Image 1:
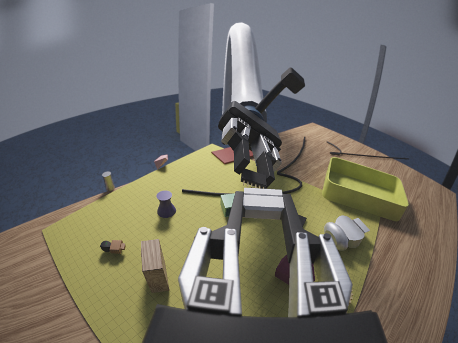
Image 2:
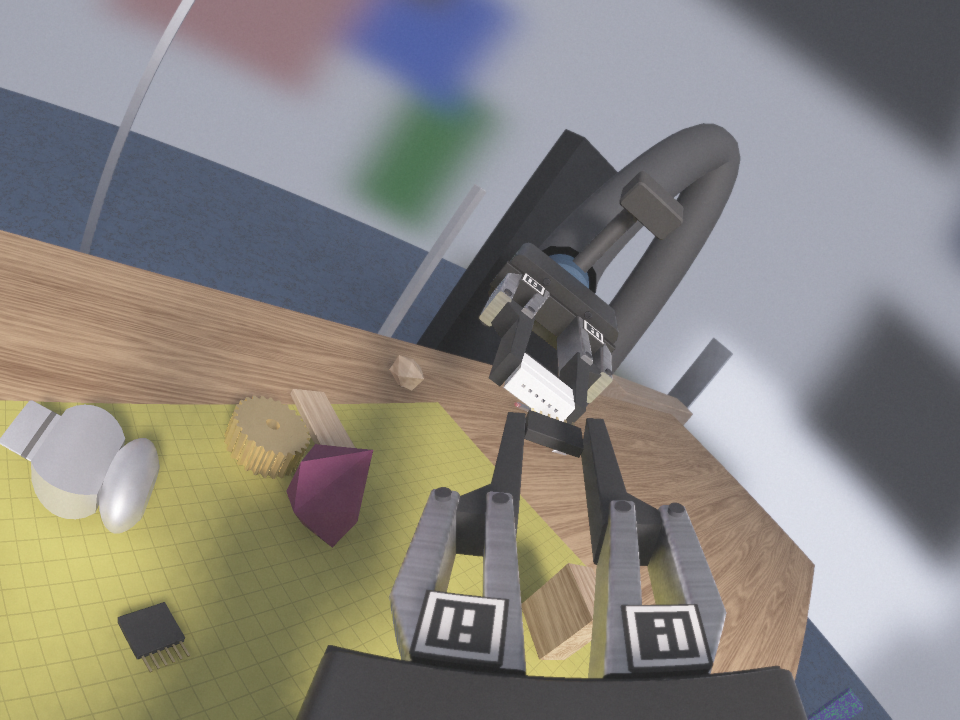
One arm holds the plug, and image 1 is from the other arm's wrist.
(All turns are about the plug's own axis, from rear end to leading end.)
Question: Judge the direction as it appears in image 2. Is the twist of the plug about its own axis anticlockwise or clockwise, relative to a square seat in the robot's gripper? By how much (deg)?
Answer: clockwise, 16°

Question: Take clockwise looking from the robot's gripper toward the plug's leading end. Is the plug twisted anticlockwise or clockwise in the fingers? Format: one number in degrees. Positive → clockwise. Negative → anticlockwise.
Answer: 16
